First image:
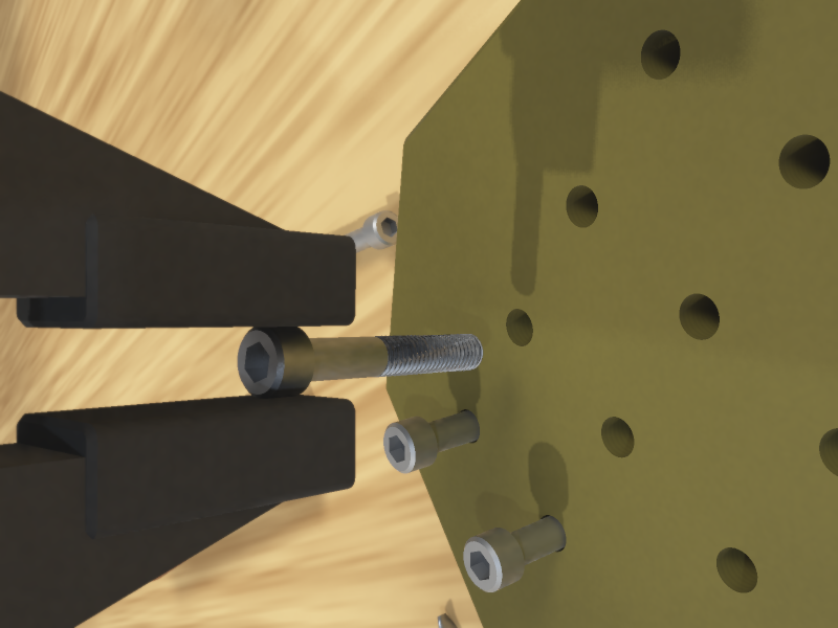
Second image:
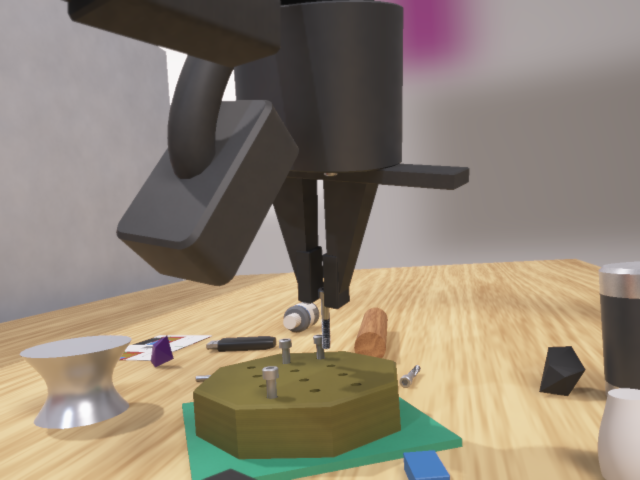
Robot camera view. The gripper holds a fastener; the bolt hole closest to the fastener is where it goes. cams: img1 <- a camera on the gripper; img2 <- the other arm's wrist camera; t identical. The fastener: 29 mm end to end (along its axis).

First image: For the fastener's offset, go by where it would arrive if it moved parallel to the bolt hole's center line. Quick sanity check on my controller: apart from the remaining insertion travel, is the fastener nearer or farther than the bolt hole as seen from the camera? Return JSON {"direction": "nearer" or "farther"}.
{"direction": "nearer"}

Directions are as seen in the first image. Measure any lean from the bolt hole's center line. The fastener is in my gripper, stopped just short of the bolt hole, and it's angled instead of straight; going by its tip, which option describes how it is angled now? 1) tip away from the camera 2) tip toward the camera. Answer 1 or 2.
1

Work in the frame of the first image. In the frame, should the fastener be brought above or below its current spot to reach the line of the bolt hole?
Above

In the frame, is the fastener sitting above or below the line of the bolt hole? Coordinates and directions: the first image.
Below

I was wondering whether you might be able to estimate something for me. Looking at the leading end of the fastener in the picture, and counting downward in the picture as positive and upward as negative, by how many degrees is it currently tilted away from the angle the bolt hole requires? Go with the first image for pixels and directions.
+7°

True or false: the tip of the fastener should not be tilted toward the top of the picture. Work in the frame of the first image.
False
